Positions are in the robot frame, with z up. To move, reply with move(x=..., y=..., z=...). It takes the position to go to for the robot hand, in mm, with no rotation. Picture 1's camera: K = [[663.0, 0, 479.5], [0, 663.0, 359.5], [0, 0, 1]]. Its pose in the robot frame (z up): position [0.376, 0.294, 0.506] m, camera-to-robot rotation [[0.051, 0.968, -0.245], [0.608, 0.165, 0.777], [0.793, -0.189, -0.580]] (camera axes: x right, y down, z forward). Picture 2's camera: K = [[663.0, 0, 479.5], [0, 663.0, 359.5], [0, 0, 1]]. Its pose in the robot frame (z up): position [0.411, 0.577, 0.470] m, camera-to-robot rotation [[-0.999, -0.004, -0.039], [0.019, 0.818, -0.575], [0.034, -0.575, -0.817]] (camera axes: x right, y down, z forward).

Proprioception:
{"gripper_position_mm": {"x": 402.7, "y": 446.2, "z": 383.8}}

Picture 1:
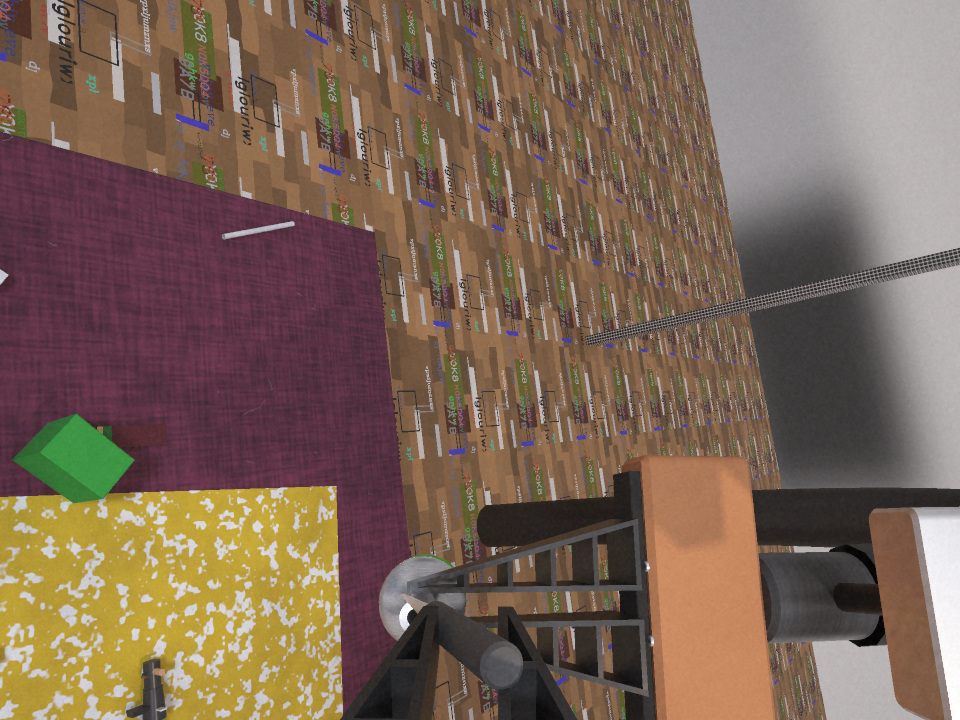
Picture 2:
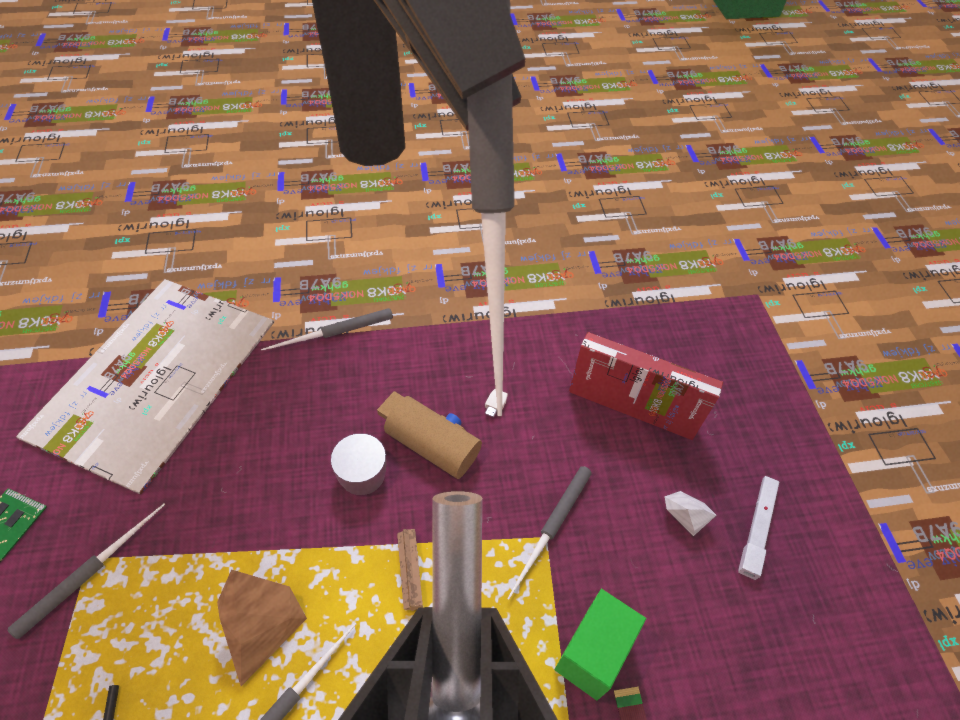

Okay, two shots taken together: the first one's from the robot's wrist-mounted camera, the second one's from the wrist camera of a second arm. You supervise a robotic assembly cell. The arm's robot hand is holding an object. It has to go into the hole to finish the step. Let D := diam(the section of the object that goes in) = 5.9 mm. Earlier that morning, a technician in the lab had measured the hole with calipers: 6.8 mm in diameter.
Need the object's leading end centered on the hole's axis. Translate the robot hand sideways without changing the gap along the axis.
move(x=413.9, y=448.4, z=386.5)
